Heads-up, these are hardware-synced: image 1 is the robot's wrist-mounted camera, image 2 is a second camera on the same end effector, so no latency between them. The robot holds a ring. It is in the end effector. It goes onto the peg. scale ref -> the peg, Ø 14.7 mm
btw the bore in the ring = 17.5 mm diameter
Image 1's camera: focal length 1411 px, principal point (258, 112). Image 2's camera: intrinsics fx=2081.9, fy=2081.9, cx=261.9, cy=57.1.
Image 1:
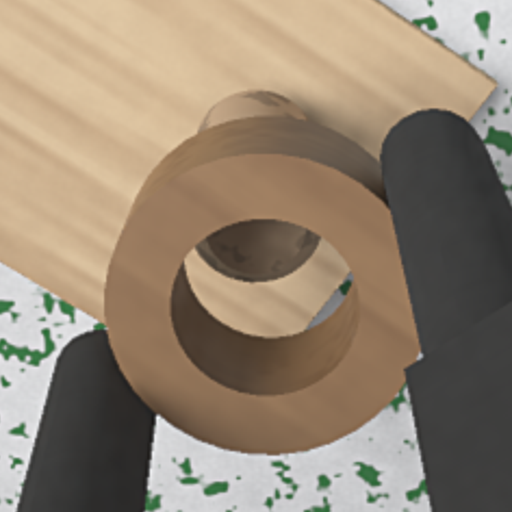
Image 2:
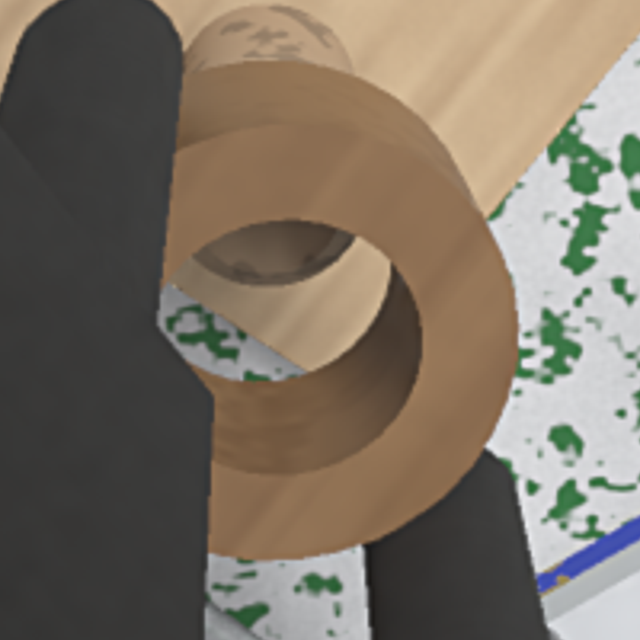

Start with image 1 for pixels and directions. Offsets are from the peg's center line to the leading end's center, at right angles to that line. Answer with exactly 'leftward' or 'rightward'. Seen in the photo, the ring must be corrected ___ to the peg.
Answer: leftward
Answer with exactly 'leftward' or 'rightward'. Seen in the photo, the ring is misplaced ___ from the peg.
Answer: rightward
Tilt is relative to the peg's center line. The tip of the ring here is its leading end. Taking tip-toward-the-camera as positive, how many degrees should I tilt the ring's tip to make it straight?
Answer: 5 degrees
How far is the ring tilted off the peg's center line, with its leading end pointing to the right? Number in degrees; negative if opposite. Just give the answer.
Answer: 3
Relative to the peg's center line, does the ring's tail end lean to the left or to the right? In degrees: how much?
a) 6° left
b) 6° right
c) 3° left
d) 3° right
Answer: c
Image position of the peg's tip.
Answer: (255, 228)
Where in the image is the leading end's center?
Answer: (270, 257)
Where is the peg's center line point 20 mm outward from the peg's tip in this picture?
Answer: (255, 318)
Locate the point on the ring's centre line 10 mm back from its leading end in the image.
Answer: (266, 294)
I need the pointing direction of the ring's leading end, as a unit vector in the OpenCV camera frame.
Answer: [0.05, -0.25, 0.97]
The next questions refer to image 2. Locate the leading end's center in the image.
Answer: (264, 265)
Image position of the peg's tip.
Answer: (267, 206)
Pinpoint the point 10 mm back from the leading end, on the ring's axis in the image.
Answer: (278, 326)
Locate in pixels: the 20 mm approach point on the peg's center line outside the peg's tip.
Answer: (267, 337)
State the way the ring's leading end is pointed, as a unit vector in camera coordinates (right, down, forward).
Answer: [-0.09, -0.29, 0.95]
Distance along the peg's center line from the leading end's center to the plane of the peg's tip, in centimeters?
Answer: 0.66 cm
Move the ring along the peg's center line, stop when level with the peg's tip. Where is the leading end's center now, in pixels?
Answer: (264, 225)
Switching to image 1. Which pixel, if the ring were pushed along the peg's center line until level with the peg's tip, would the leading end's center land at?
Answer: (269, 230)
